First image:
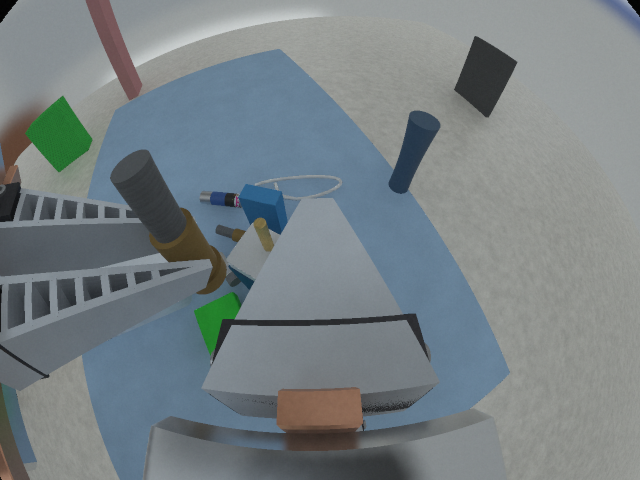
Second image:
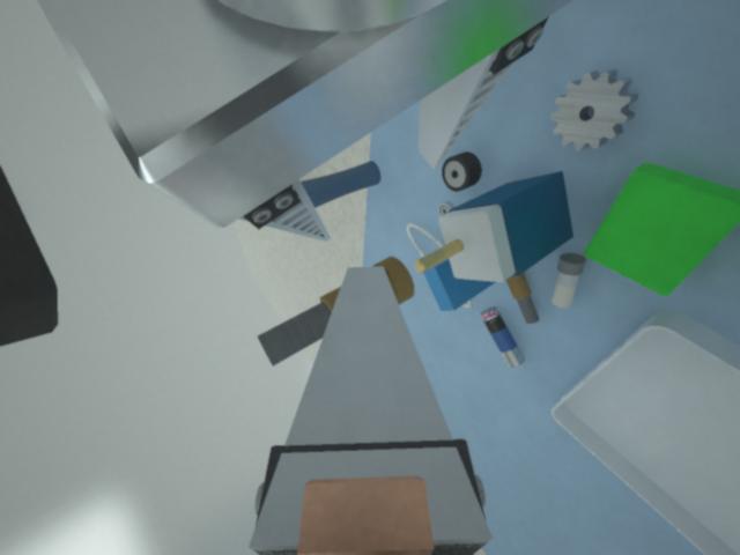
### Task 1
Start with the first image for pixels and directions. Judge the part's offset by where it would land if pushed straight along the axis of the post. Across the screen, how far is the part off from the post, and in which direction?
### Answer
8.4 mm to the left
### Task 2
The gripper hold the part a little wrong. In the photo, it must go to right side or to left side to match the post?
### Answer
Right side
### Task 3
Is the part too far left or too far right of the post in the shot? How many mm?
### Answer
Left, 8.4 mm
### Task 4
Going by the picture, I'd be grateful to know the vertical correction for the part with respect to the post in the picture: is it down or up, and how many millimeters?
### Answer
Up, 60.3 mm
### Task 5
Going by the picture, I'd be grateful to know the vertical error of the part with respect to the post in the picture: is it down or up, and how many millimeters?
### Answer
Down, 60.3 mm
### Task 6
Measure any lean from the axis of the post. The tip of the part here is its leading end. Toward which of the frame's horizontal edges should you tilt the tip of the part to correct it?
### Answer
Toward the top edge
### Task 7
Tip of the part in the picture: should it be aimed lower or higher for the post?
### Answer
higher
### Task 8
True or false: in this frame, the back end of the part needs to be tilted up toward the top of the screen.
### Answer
False
